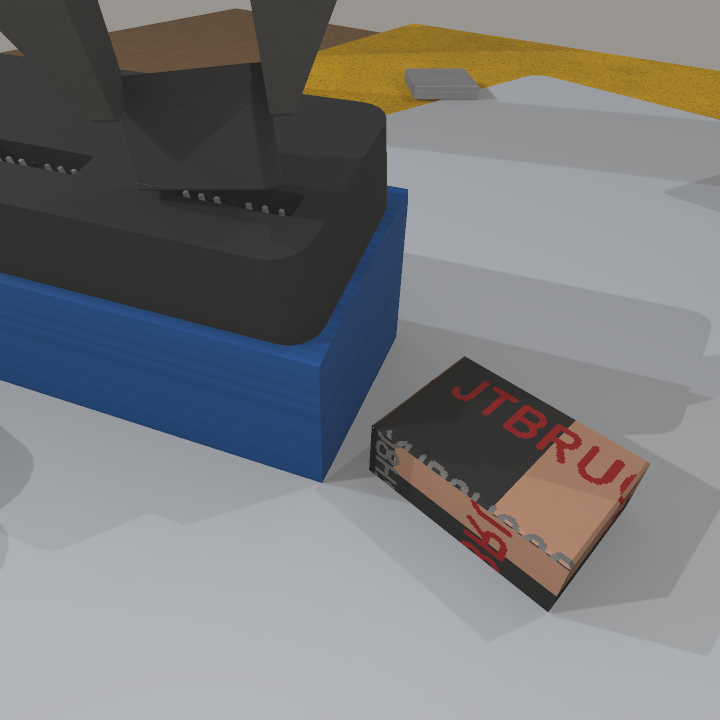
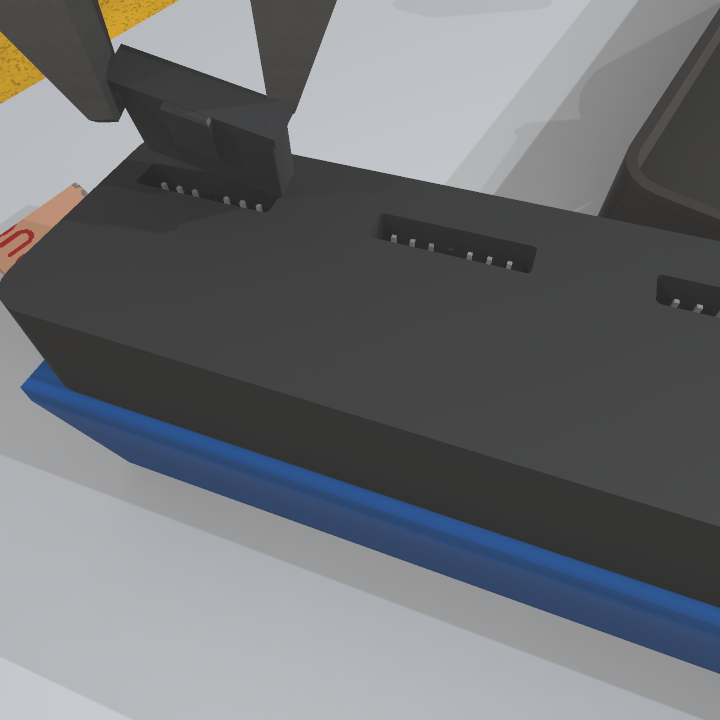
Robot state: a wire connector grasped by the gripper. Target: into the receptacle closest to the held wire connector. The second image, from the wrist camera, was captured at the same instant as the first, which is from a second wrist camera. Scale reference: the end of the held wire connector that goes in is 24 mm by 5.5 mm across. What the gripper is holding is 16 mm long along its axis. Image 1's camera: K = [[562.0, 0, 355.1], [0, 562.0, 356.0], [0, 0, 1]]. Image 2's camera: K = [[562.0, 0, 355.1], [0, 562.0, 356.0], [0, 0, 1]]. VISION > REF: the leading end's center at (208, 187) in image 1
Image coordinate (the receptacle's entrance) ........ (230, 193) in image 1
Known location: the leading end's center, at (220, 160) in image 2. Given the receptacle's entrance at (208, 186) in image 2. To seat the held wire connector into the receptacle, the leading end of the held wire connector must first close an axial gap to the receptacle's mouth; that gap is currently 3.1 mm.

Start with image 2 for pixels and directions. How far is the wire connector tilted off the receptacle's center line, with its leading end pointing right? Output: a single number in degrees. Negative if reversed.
5

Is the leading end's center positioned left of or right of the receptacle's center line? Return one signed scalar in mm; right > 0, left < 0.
3.0

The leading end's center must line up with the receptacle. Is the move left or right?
Left

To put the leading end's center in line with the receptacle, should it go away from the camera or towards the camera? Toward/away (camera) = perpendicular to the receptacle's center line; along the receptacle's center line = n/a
Towards

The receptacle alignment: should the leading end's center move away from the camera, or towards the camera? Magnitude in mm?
Towards, 2.0 mm

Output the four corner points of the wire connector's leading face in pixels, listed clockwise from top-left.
(161, 122), (295, 171), (282, 199), (146, 149)

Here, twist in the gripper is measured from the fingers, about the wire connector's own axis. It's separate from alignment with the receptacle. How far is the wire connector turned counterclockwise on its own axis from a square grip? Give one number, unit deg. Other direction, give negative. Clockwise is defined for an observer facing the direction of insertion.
-23

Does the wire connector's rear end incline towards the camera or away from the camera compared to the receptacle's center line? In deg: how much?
Towards, 24 deg

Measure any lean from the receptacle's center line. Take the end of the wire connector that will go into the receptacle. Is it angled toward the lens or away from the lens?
Away from the lens

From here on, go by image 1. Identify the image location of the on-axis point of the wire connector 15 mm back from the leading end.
(187, 80)

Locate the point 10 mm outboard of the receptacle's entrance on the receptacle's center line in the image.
(215, 136)

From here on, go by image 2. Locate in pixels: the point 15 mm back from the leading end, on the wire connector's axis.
(198, 97)

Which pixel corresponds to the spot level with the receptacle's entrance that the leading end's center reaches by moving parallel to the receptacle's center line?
(224, 176)

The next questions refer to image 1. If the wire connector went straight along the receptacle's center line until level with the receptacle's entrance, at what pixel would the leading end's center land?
(213, 203)

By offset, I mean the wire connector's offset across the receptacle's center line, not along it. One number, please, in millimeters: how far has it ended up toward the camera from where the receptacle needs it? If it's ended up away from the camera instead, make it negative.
+1.9 mm

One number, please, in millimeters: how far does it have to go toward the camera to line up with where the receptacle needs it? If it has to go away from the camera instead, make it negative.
-1.9 mm
